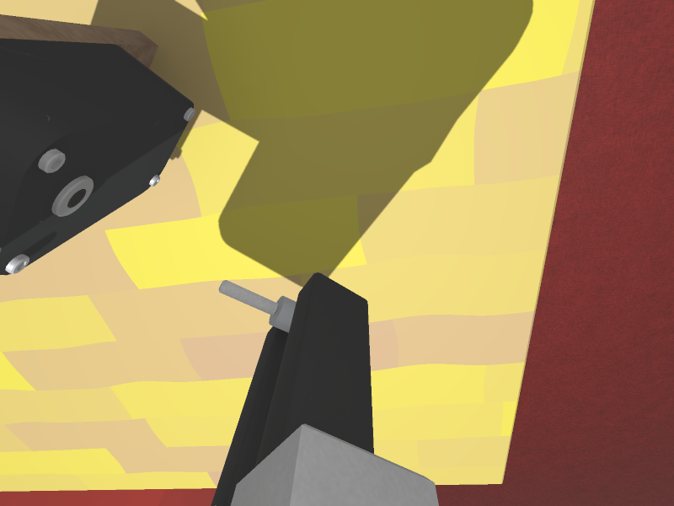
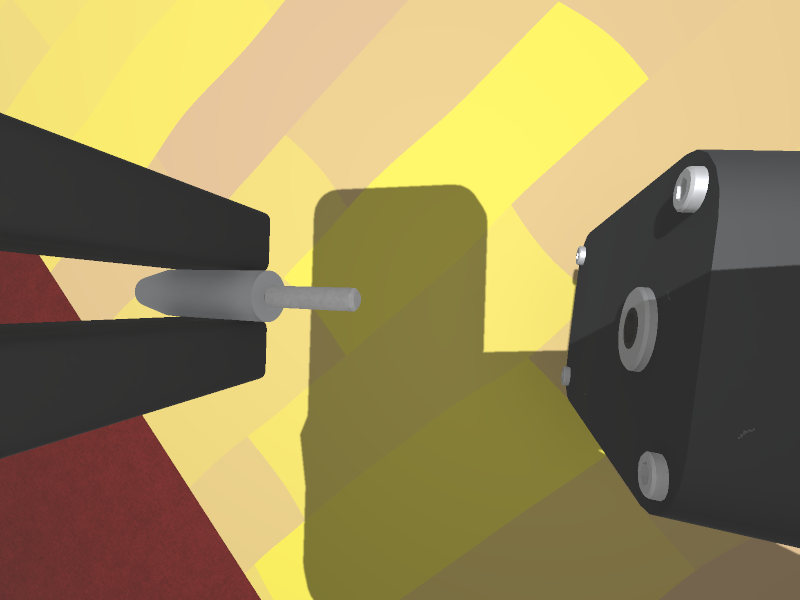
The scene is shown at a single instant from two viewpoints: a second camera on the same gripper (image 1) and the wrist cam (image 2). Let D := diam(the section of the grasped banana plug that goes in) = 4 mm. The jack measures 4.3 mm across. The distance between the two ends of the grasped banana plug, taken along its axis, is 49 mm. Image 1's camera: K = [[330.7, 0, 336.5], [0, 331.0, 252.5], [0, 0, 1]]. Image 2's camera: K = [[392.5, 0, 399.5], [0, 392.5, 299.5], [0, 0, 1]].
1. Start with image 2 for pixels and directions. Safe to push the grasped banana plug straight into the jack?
Not yet. Swing the grasped banana plug's rear end 4.4 deg up in the image and 5.9 deg closer to the camera, pivoting on its tip. Shift the grasped banana plug 0.8 mm up in the image and 0.6 mm farther from the camera. Then slide it straight in.
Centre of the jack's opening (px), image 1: [76, 198]
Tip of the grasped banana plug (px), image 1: [220, 285]
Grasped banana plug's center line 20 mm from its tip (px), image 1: [282, 312]
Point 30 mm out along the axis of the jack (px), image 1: [184, 263]
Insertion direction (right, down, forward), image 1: [-0.78, -0.56, -0.28]
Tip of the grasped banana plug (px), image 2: [357, 299]
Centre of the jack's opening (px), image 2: [630, 328]
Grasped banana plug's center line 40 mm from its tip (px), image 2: [180, 292]
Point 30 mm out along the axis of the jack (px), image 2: [425, 303]
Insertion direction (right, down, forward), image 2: [0.96, 0.12, -0.25]
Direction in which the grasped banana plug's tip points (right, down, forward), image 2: [0.94, 0.04, -0.35]
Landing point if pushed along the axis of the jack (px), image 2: [631, 333]
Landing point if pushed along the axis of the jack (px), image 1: [76, 197]
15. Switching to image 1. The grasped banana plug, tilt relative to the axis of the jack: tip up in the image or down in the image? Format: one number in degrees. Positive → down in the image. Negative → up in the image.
7.3
